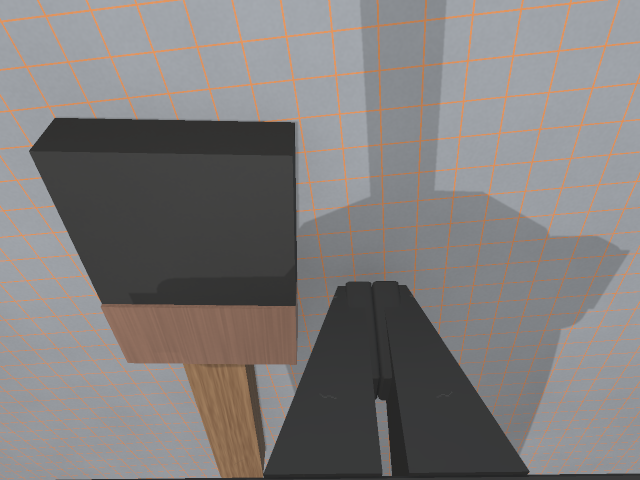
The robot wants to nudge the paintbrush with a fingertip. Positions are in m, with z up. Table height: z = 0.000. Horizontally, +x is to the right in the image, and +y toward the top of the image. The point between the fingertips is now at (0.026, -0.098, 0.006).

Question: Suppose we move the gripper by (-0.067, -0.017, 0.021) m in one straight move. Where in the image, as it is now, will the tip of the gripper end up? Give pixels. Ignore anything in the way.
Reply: (109, 401)

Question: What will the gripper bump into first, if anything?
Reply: The paintbrush
